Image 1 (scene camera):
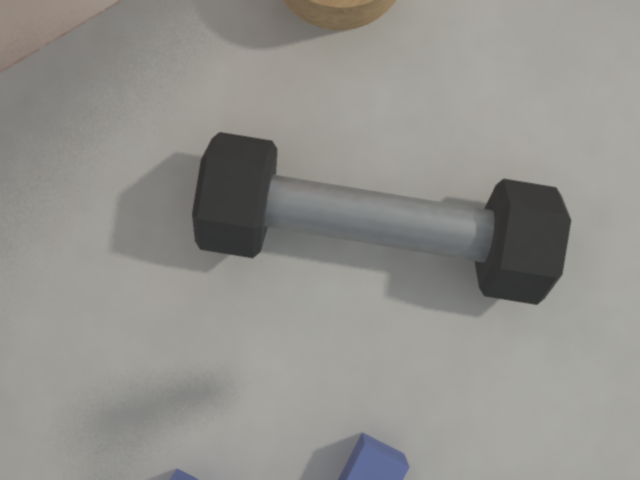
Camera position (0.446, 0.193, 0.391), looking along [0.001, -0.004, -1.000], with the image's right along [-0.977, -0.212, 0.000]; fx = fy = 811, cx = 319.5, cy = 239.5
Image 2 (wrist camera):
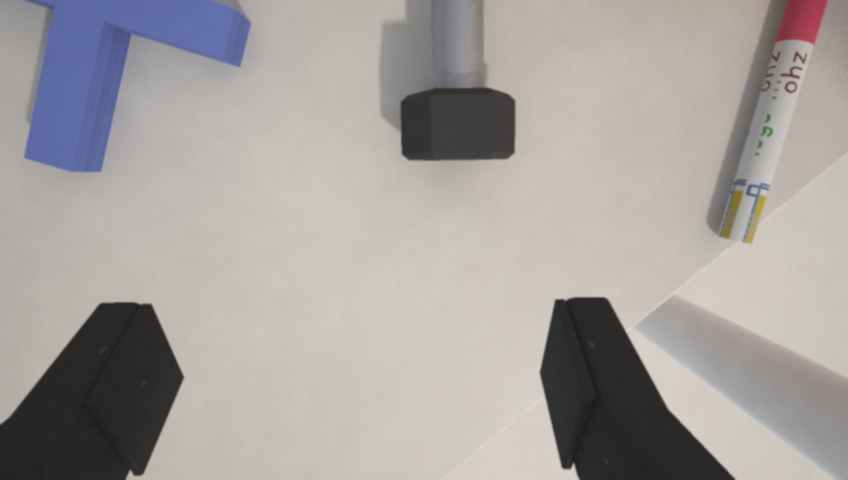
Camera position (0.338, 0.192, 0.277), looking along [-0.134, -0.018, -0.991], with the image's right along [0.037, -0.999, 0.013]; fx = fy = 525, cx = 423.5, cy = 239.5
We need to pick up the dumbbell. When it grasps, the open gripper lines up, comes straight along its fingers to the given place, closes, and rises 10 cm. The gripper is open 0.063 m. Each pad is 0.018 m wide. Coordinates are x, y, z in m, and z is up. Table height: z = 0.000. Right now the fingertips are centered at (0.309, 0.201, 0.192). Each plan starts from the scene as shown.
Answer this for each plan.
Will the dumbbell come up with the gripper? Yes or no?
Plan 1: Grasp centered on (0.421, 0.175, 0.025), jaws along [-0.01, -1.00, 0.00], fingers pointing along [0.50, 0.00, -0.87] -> Yes
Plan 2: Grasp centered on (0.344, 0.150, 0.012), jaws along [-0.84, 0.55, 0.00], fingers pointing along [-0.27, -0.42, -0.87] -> No
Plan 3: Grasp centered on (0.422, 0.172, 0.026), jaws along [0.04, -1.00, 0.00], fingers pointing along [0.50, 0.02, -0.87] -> Yes
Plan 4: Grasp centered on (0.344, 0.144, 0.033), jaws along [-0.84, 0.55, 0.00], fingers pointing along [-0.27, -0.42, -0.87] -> No
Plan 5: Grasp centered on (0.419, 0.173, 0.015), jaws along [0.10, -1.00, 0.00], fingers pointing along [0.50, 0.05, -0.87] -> Yes
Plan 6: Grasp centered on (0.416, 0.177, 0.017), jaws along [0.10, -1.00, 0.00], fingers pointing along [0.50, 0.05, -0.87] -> Yes
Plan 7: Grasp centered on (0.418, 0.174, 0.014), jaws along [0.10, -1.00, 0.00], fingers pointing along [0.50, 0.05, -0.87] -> Yes
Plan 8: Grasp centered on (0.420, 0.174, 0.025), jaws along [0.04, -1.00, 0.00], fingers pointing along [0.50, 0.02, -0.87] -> Yes
